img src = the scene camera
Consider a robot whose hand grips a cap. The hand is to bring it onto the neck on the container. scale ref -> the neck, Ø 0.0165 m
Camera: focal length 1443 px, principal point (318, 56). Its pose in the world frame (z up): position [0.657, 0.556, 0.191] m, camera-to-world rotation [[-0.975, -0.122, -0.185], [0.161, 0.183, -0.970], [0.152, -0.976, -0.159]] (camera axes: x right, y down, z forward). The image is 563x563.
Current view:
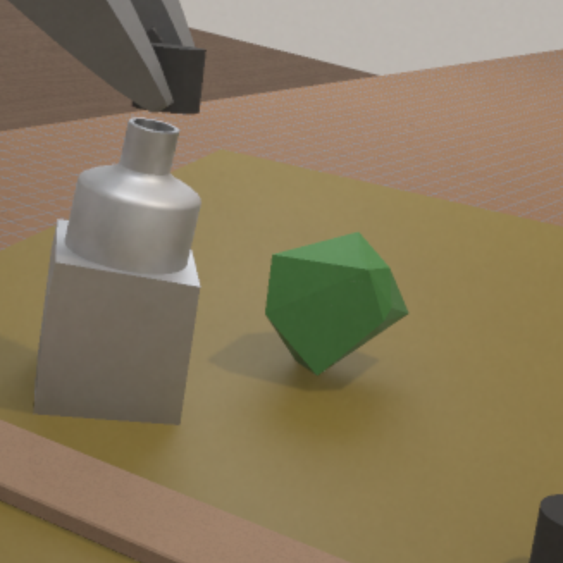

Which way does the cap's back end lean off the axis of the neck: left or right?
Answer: left
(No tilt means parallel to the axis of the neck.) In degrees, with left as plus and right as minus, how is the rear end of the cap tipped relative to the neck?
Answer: +6°
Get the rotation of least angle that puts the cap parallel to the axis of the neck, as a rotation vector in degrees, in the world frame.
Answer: [-7, -5, -1]
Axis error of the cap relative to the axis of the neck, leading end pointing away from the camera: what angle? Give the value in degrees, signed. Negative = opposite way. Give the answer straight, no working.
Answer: -6
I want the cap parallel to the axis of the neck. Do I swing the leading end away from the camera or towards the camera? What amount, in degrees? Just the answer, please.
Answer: away, 6°
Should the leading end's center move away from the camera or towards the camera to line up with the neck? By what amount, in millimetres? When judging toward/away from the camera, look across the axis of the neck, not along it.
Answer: Can't tell exactly from this view: probably between 3 mm towards and 9 mm away. A closer look or another angle would help.
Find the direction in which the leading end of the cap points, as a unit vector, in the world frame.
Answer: [-0.02, 0.12, -0.99]
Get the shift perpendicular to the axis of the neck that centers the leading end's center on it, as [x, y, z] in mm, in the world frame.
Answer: [2.2, -1.4, 0.2]
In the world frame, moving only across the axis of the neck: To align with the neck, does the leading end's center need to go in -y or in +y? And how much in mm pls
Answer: Unclear from this view: probably between 3 mm -y and 7 mm +y. I'd look again from closer, or from another side.
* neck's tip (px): (154, 125)
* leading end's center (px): (165, 109)
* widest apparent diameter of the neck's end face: 52 px
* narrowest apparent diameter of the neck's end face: 11 px
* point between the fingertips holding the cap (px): (180, 99)
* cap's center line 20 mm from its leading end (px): (172, 46)
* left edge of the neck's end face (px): (128, 119)
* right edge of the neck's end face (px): (179, 130)
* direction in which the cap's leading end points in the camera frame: [-0.11, 0.99, 0.05]
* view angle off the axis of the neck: 78°
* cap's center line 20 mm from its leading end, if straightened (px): (178, 48)
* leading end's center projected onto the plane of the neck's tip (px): (161, 127)
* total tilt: 9°
